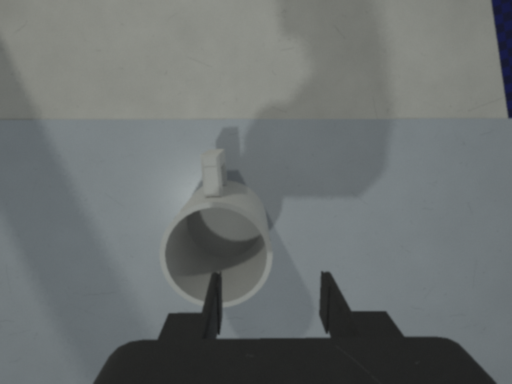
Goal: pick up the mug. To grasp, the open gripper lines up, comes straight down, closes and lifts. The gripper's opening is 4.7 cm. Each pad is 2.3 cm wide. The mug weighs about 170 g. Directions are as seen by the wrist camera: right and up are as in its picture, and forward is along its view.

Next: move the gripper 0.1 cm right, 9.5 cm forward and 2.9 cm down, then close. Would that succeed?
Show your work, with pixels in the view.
Open fingertips: (235, 293) and (296, 293)
Their height above the table: 4.1 cm
Way in: a finger hits the mug at (227, 306).
Answer: No.

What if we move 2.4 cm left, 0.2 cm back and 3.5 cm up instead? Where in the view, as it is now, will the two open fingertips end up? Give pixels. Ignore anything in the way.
(170, 222) and (270, 221)

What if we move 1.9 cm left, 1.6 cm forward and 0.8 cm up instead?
(188, 269) and (277, 269)

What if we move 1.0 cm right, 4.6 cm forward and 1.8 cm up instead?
(246, 241) and (322, 241)

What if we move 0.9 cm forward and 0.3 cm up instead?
(223, 282) and (315, 281)

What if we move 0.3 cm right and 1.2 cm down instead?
(229, 318) and (327, 317)

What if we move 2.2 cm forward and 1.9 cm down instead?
(226, 316) and (312, 315)

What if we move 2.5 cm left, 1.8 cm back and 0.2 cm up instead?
(160, 301) and (270, 300)

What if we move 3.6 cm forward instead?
(228, 275) and (308, 274)
